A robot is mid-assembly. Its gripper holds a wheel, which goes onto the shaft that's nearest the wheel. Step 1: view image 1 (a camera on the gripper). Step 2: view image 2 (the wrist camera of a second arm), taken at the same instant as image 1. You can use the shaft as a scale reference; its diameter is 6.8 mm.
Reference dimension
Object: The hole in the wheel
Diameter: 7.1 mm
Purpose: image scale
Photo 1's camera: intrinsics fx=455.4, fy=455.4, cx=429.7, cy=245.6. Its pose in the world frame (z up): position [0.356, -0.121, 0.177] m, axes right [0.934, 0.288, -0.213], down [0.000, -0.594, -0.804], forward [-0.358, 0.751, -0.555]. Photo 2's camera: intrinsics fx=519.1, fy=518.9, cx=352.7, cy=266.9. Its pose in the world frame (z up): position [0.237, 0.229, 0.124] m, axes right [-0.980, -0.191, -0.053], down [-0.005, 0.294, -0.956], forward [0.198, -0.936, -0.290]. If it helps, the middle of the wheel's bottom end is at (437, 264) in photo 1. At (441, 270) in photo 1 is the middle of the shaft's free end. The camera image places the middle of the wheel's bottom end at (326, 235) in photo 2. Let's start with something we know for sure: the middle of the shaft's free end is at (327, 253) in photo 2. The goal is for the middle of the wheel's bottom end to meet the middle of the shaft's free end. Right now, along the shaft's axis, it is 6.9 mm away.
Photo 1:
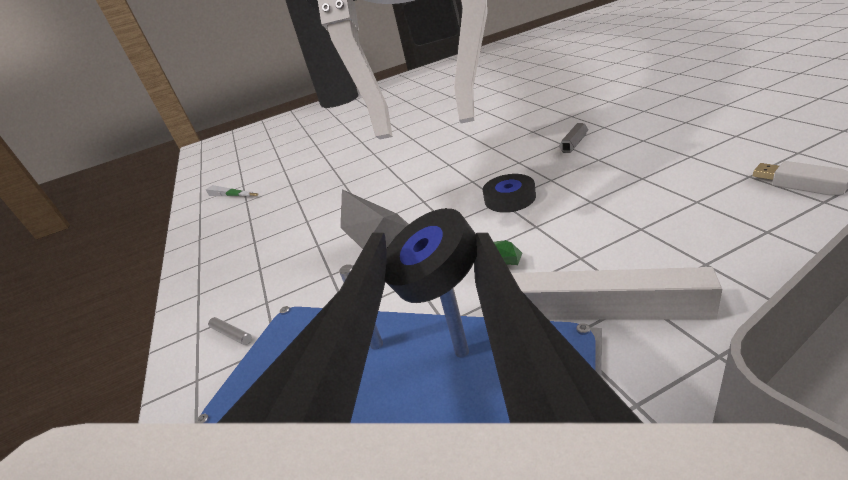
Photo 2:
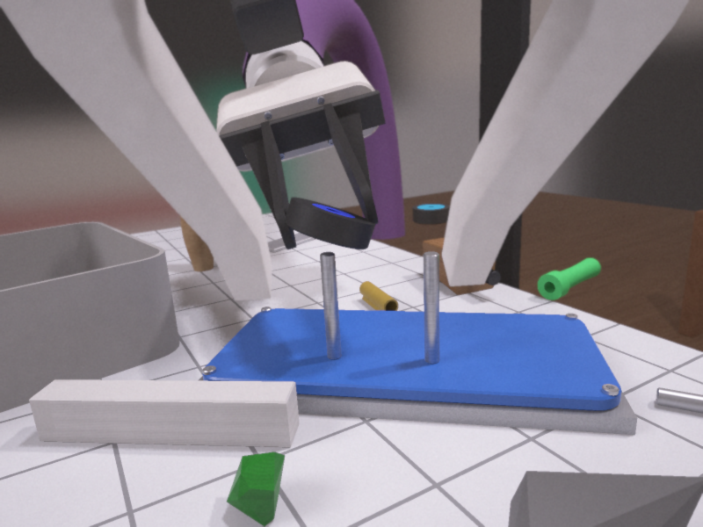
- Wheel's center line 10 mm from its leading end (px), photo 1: (423, 247)
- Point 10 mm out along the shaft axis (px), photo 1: (436, 250)
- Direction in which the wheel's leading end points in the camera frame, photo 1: [0.55, 0.65, 0.52]
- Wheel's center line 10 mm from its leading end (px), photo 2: (332, 214)
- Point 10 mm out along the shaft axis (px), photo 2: (325, 231)
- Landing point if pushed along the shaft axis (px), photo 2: (327, 250)
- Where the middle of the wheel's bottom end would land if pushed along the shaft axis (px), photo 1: (440, 277)
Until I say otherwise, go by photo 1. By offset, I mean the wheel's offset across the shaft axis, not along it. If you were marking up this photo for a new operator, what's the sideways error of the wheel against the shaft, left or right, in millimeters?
Left, 0.9 mm
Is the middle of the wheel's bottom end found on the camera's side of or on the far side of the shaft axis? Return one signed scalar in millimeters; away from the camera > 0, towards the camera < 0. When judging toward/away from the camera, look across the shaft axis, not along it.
-4.6
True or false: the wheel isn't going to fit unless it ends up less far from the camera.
False
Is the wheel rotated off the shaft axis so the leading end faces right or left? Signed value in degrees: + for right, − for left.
21
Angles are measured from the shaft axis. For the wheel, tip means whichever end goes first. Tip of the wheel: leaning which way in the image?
Right
